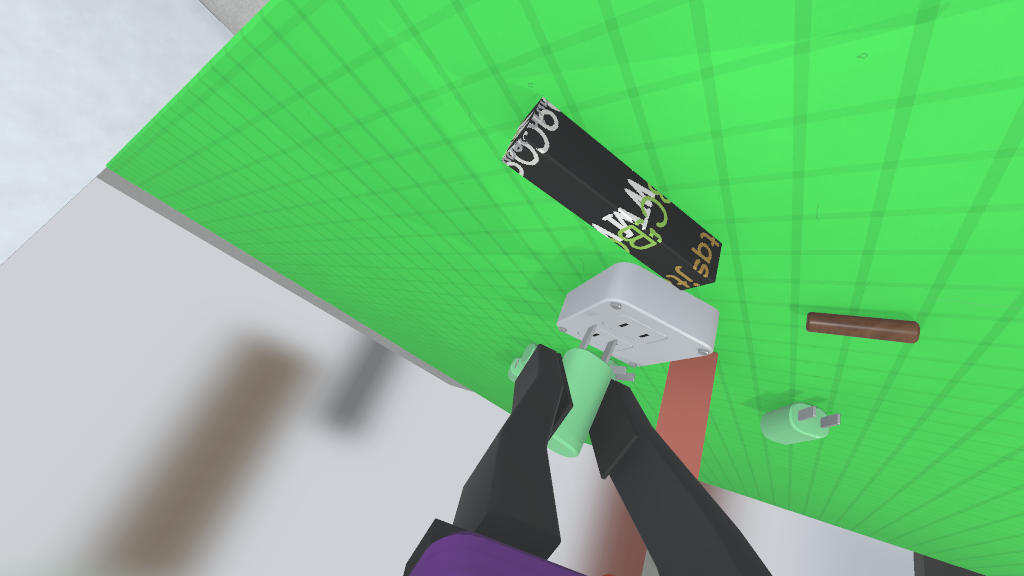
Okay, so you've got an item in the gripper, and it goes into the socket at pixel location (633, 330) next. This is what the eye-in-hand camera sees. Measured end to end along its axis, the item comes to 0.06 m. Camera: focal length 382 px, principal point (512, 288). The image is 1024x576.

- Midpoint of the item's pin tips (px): (603, 333)
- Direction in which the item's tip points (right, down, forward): [0.48, -0.71, 0.51]
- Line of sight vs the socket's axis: 66.9°
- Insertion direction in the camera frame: [0.36, -0.85, 0.39]
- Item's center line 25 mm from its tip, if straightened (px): (589, 380)

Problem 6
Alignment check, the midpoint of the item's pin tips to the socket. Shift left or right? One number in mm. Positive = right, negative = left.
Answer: 14.0

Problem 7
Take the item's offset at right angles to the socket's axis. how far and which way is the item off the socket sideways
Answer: 14.0 mm left

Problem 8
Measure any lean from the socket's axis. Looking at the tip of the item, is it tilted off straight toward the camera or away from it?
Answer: Away

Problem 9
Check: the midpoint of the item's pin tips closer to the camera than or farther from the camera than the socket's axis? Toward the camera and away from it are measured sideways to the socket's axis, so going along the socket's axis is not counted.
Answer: Closer

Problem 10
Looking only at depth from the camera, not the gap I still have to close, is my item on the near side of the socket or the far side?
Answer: It's on the near side.

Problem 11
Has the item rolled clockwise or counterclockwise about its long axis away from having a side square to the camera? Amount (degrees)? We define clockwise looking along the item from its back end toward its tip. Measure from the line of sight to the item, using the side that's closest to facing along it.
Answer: 22.4° clockwise

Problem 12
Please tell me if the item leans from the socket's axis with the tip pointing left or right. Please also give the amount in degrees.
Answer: 6.7° right
